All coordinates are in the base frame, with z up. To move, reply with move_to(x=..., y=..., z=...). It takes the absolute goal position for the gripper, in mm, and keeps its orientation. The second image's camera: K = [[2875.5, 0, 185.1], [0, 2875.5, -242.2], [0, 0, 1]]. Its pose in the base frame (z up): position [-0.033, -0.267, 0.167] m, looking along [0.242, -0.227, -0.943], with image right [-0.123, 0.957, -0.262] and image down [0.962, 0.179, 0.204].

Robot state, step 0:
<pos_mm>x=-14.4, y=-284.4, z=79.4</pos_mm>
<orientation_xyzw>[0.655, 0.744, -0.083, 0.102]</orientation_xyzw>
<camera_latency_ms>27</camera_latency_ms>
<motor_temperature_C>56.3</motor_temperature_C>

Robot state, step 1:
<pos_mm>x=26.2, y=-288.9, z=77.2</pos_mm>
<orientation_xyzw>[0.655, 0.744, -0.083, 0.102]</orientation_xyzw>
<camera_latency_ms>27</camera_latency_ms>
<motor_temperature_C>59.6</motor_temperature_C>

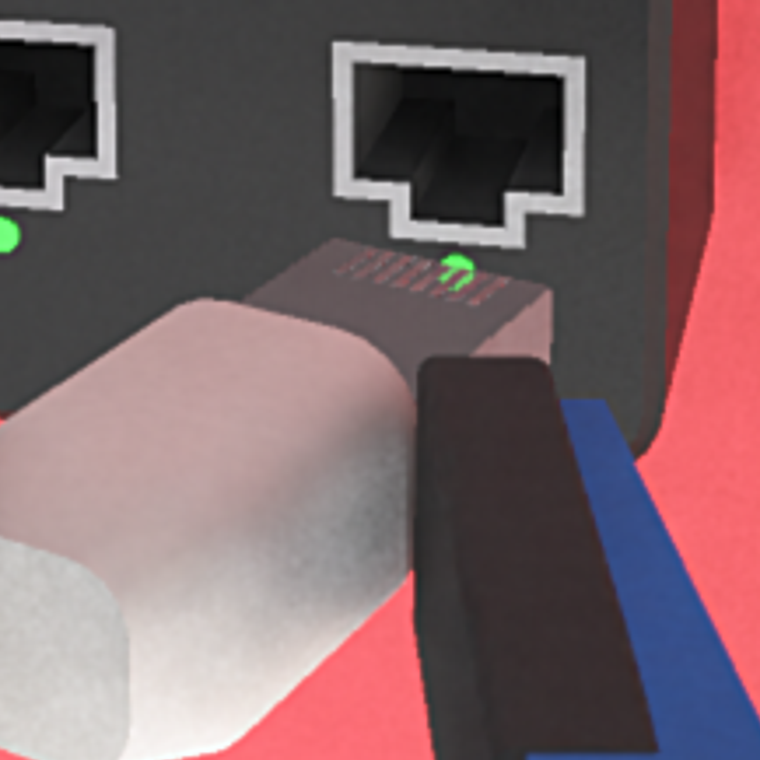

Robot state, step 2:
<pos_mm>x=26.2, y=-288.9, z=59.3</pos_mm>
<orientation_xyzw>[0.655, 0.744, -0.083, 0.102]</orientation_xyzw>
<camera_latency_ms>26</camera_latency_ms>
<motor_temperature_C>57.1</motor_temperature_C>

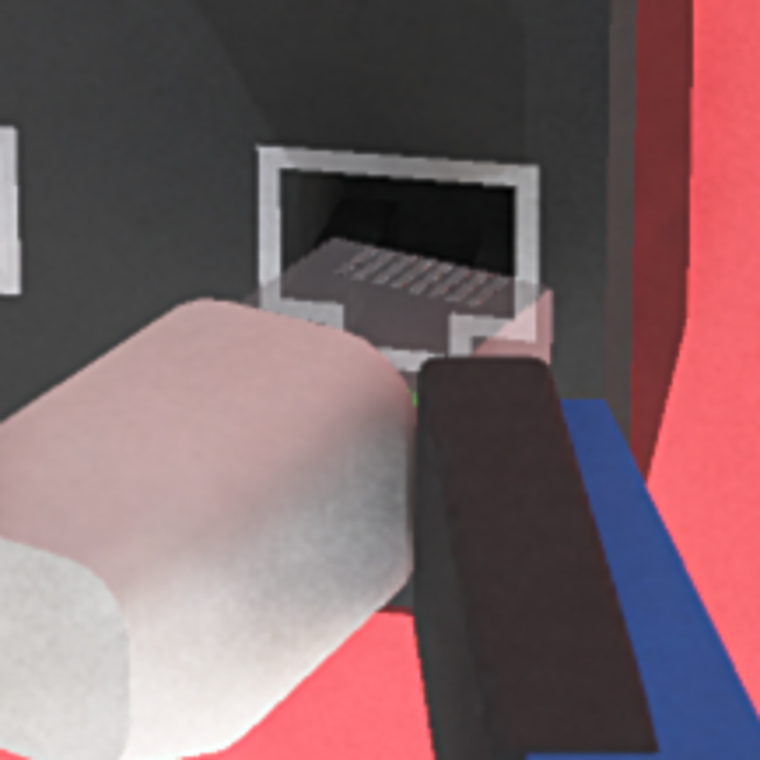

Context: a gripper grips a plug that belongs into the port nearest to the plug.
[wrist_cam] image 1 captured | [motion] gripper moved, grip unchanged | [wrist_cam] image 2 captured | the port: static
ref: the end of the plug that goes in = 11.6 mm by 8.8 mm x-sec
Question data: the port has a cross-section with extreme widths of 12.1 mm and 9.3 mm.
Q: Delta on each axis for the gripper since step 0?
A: x=40.6, y=-4.5, z=-20.1

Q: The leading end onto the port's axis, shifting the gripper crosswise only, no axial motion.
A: move_to(x=25.6, y=-292.6, z=59.3)
